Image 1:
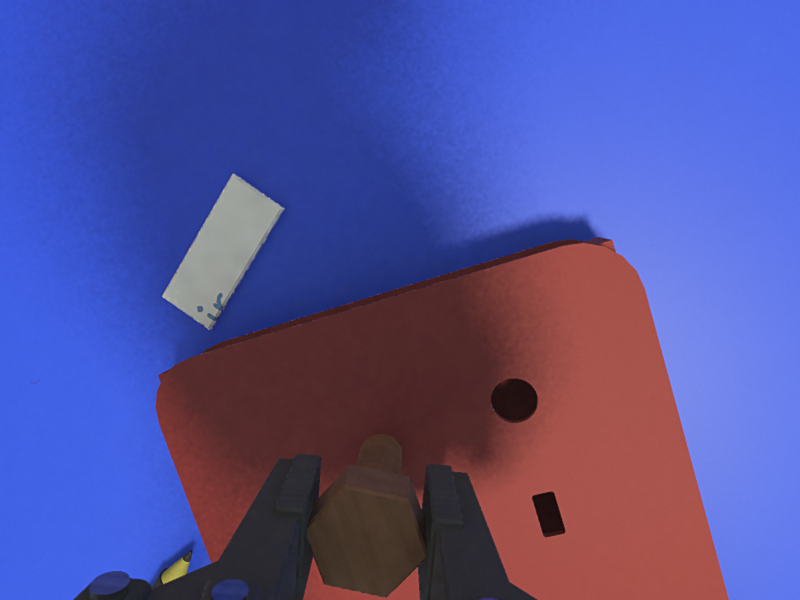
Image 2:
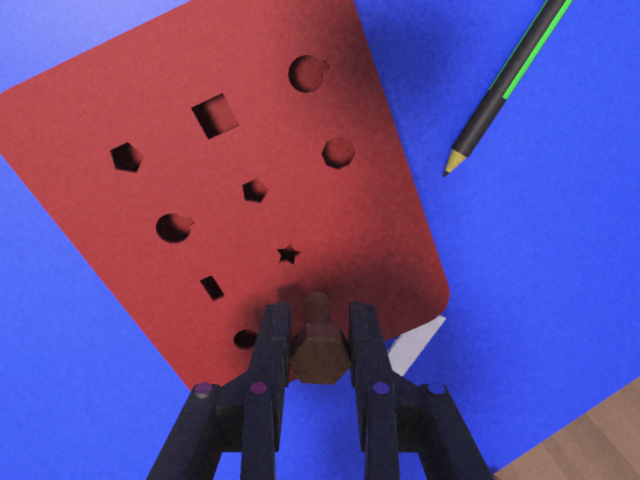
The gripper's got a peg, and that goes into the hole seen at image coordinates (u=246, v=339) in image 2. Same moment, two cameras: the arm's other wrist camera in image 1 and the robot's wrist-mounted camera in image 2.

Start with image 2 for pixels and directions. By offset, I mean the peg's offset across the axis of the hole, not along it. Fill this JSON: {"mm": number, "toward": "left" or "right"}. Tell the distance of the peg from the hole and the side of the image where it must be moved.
{"mm": 30.8, "toward": "left"}
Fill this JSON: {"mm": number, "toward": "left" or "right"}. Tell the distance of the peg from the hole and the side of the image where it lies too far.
{"mm": 30.8, "toward": "right"}
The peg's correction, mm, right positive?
-30.8 mm
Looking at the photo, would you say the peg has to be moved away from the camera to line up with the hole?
Yes
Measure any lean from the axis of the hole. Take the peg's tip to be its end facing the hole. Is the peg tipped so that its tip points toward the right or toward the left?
Its tip points toward the right.
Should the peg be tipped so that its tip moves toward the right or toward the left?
Its tip should move toward the left.
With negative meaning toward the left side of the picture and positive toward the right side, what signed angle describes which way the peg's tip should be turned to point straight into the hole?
-5.7°
